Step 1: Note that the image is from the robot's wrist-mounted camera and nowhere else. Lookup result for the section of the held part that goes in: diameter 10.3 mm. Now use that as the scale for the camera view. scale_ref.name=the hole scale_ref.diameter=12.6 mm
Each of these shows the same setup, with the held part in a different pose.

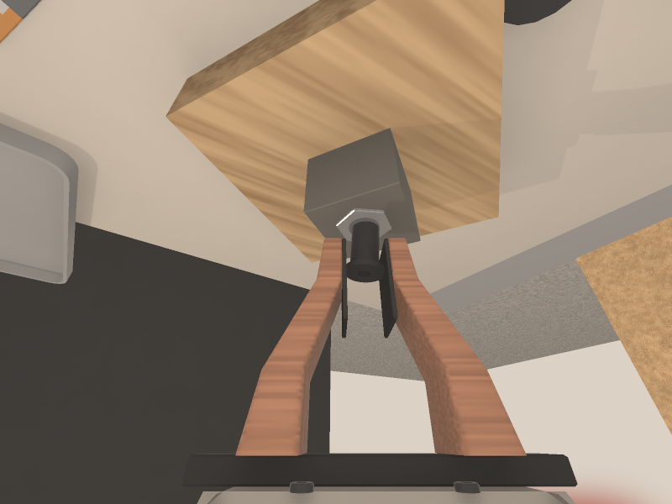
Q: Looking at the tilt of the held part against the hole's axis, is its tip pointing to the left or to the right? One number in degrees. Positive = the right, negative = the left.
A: 5

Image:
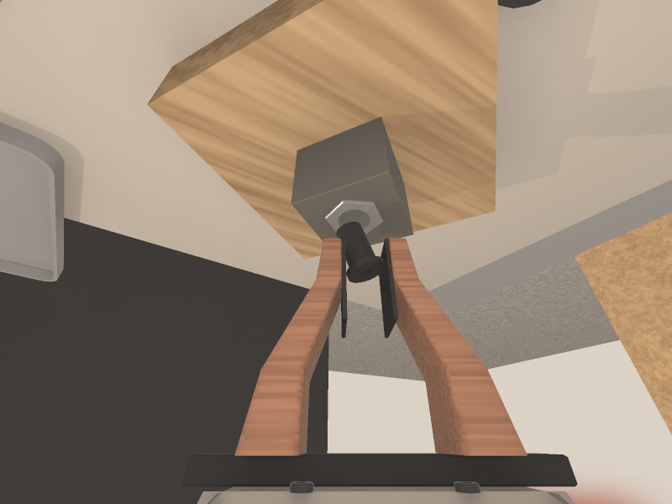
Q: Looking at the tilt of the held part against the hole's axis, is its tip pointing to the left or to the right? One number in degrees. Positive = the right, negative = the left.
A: -18

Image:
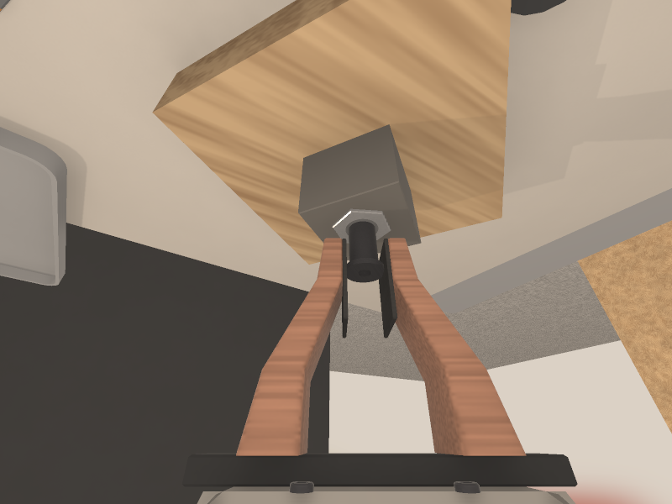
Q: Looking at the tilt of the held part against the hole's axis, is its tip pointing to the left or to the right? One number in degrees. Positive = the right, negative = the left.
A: 0

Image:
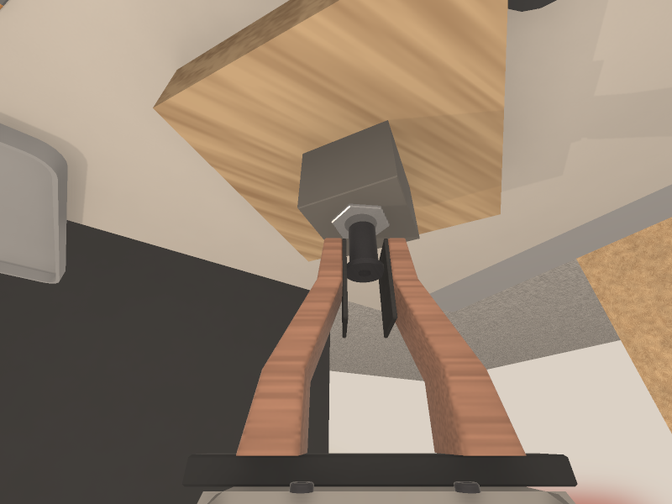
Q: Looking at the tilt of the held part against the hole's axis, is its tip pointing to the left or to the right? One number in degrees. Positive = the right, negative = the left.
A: 0

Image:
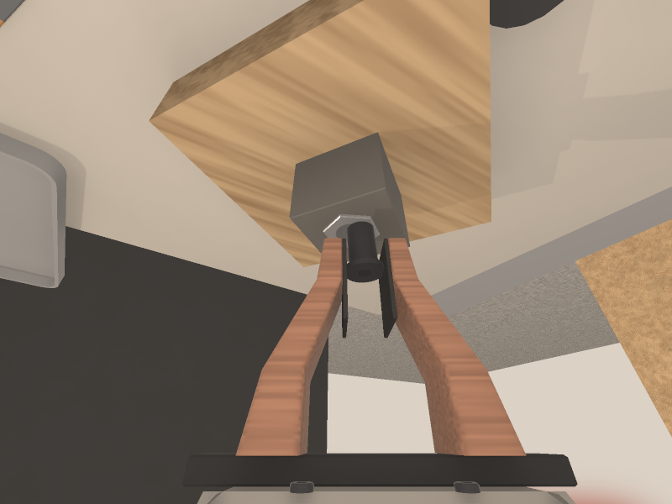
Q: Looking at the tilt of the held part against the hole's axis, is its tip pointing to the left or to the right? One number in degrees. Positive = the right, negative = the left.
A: -2

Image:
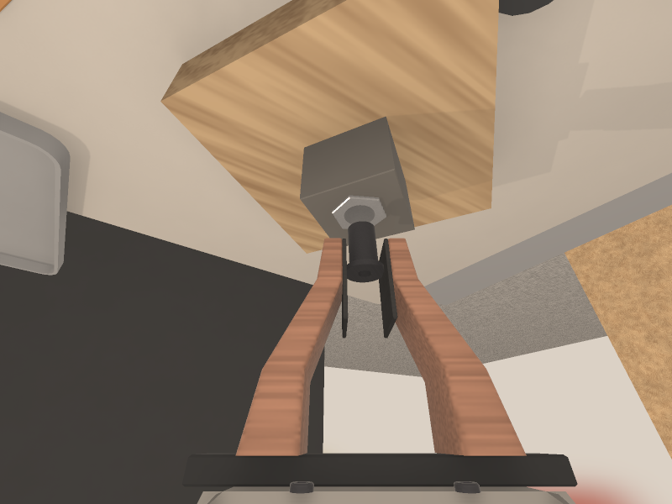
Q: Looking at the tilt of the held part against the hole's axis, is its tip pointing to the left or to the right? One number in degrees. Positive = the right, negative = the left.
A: 0

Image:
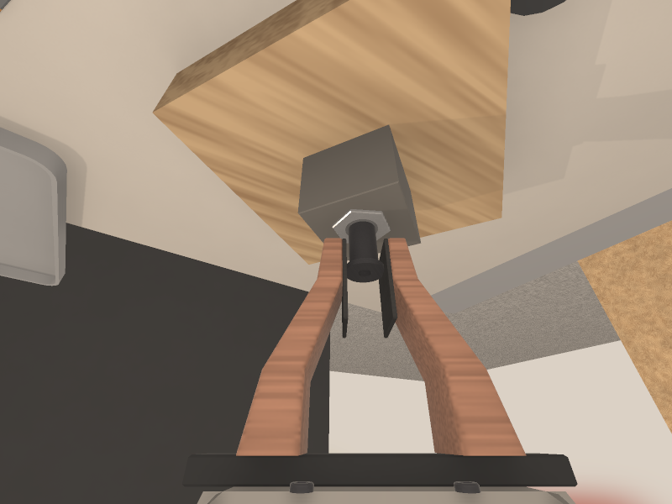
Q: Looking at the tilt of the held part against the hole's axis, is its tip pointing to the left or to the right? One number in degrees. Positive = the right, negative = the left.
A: 0

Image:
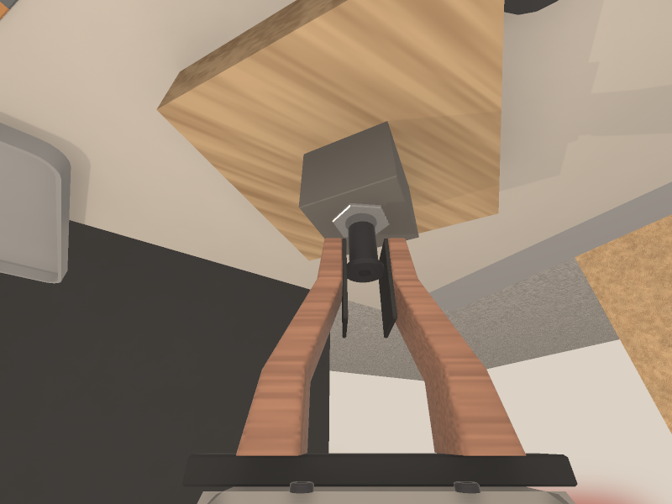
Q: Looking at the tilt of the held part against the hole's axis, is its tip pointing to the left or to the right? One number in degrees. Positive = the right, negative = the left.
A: 0
